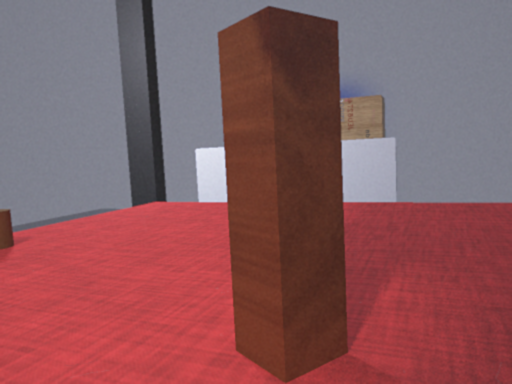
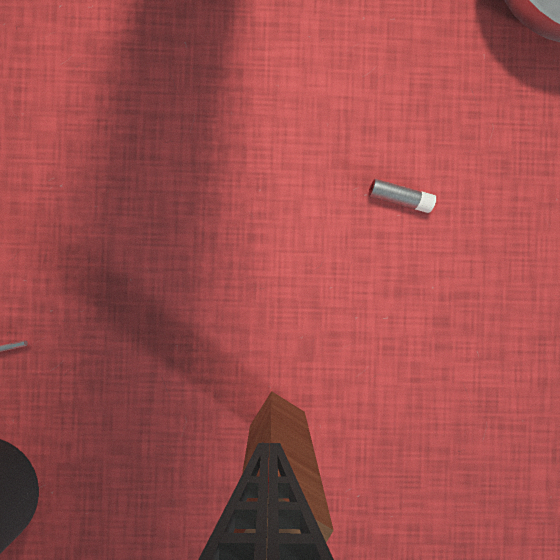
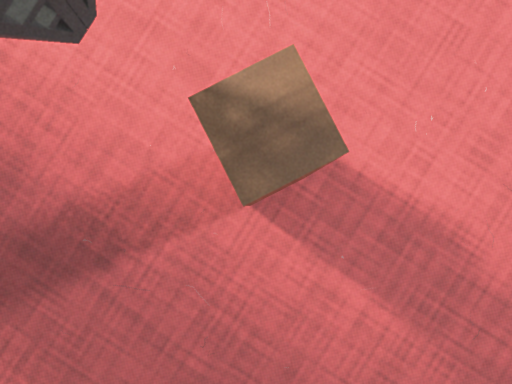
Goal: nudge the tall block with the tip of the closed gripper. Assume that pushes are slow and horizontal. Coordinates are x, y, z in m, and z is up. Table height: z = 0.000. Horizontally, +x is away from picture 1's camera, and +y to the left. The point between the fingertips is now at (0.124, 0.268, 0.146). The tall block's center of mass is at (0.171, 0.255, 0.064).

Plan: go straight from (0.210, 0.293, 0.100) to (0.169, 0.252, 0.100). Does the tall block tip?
Yes.
